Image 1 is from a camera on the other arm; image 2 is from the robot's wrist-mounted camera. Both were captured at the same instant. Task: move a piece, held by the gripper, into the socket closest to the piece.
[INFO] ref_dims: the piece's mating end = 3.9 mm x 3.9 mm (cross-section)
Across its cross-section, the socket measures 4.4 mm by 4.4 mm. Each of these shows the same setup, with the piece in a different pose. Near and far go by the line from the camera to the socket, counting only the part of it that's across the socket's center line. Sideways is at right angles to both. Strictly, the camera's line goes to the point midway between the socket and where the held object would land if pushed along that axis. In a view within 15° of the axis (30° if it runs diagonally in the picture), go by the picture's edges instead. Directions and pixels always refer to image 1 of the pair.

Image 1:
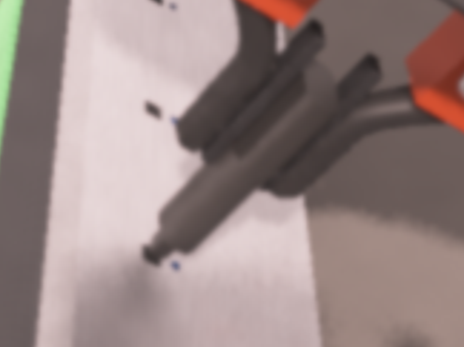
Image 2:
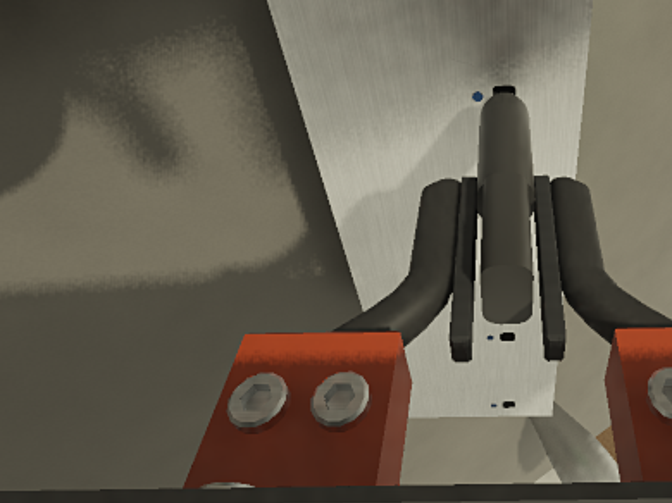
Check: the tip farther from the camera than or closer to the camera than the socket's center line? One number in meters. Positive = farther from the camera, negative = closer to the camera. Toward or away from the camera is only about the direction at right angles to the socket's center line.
0.0000
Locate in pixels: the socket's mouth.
(152, 255)

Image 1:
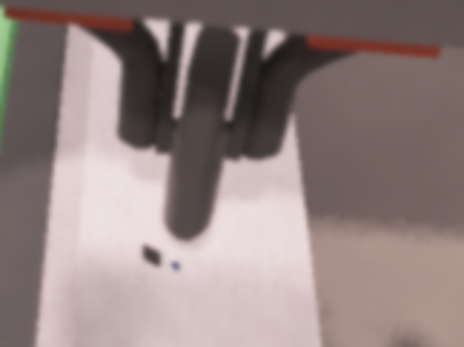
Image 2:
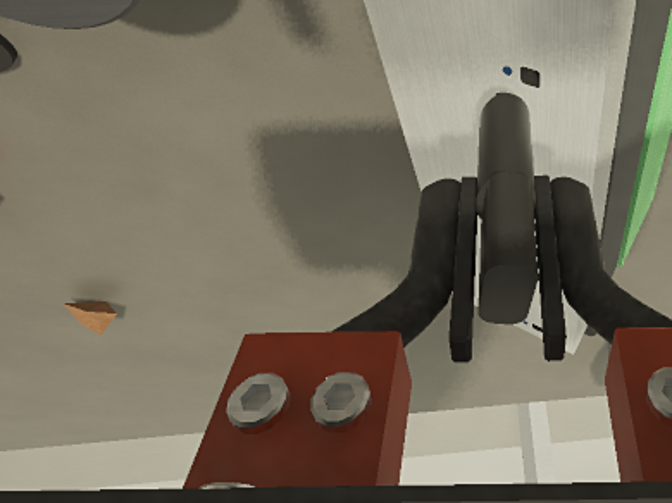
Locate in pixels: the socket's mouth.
(152, 255)
